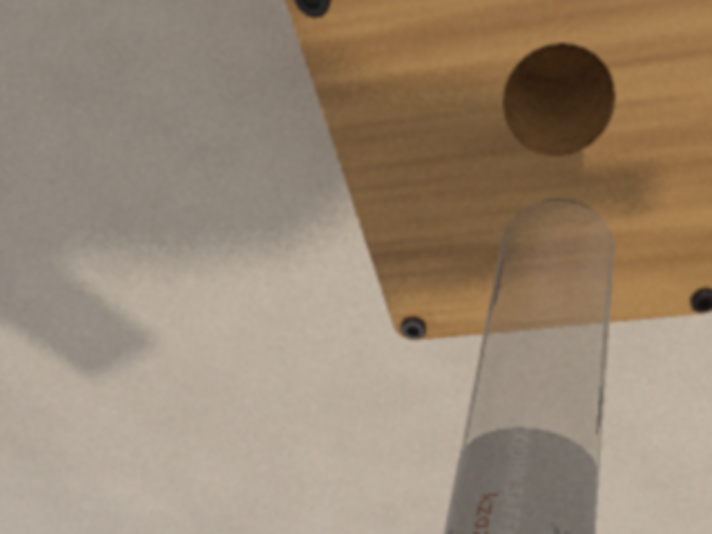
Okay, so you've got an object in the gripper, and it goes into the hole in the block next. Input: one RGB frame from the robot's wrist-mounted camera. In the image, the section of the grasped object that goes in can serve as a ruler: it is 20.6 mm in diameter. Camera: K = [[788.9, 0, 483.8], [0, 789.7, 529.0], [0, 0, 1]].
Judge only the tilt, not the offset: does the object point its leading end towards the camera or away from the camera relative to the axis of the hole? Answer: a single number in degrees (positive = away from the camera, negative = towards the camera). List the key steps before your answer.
Leading end at [558, 246]
50 mm back along its center line: [529, 459]
If it were straight, that would be at [560, 462]
The difference has a component of 2.4 px towards the camera
At about 4.28 px/mm, that's 2.4 / 4.28 = 0.6 mm
Its back end leans asin(0.6 / 50) = 1° that way, so its leading end points away from the camera
Answer: 1

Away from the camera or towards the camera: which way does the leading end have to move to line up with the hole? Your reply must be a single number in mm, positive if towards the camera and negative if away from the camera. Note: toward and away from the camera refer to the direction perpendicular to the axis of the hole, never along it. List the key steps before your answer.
Leading end at [558, 246], hole at [558, 102]
Gap along the axis ≈ 29.1 mm
Pushed straight in, it lands at [557, 155]
Its miss has a component of 52.3 px away from the camera
Scale that way ≈ 4.96 px/mm
Offset = 52.3 / 4.96 = 10.5 mm
Answer: 10.5

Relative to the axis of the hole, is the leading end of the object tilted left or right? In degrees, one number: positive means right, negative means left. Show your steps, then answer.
Leading end at [558, 246]
50 mm back along its center line: [529, 459]
If it were straight, that would be at [560, 462]
The difference has a component of 30.8 px left
At about 6.83 px/mm, that's 30.8 / 6.83 = 4.5 mm
Its back end leans asin(4.5 / 50) = 5° that way, so its leading end points right
Answer: 5

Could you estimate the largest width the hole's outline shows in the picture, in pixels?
116 px

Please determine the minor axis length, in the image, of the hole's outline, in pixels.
110 px

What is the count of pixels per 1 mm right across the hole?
5.3

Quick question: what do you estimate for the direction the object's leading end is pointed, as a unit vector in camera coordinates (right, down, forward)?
[0.14, -0.82, 0.55]

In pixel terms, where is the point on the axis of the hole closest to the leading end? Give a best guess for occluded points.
[560, 193]
